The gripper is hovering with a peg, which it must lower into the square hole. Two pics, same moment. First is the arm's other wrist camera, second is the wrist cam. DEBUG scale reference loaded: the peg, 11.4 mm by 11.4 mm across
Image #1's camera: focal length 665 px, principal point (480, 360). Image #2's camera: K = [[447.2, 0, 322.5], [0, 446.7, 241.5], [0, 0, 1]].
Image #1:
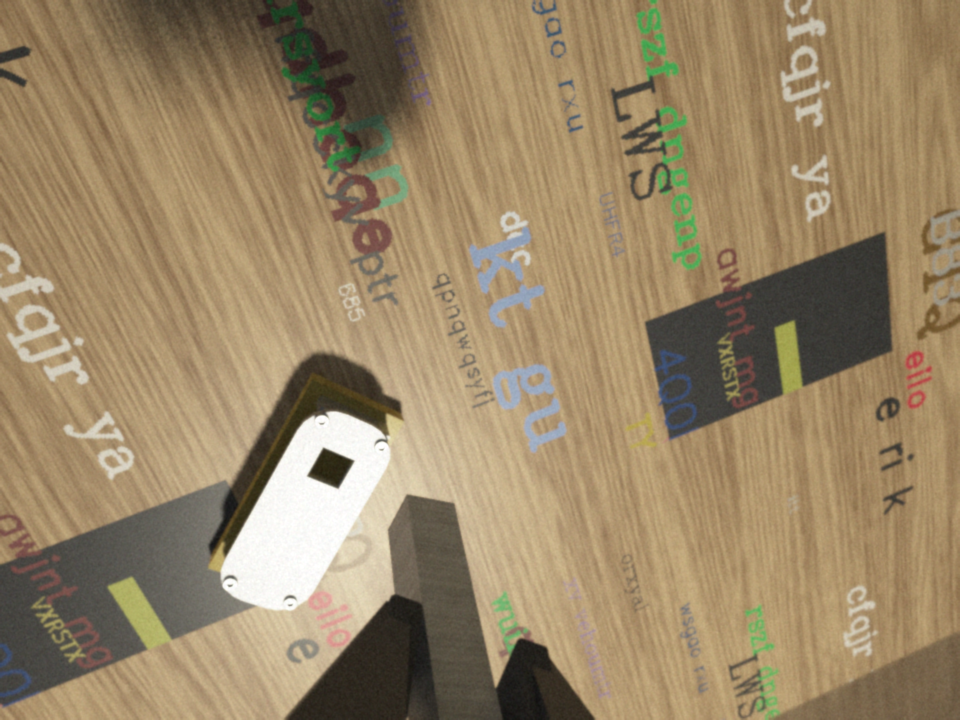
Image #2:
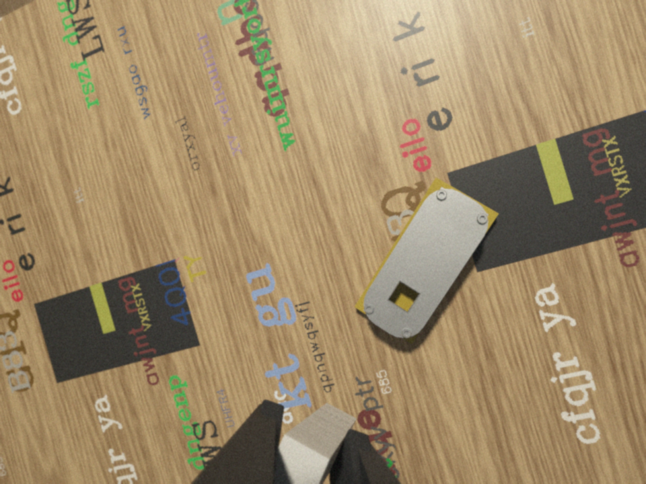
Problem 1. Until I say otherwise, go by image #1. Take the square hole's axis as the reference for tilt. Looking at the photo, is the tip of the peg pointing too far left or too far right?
It's pointing too far right.
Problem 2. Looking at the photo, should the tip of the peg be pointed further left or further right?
It should be pointed further left.
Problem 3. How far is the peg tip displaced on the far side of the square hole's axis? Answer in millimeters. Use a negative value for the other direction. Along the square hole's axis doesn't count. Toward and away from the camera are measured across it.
-28.6
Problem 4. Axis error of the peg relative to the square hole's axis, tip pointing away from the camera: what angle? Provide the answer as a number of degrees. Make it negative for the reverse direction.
-16
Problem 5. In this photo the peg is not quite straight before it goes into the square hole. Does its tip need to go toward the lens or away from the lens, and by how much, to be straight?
Away from the lens, 16°
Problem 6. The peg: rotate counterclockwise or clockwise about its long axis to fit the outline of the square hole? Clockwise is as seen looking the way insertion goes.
clockwise
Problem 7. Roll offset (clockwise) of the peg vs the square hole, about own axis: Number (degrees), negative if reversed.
-9
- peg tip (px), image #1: (420, 516)
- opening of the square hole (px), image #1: (330, 468)
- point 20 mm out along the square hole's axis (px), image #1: (332, 497)
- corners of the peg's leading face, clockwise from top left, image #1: (406, 493), (454, 503), (434, 537), (387, 529)
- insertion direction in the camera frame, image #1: [-0.23, -0.31, 0.92]
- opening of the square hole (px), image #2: (403, 297)
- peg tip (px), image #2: (334, 426)
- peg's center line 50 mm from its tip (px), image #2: (302, 463)
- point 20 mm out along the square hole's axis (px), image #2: (401, 304)
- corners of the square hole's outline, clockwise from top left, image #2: (399, 281), (419, 294), (407, 312), (387, 300)
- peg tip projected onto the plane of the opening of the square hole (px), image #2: (365, 352)
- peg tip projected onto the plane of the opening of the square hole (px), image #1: (383, 383)
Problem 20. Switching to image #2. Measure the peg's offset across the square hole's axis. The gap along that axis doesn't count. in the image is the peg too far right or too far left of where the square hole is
too far left
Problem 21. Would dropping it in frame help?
No
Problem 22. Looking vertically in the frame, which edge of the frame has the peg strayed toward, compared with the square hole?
The bottom edge
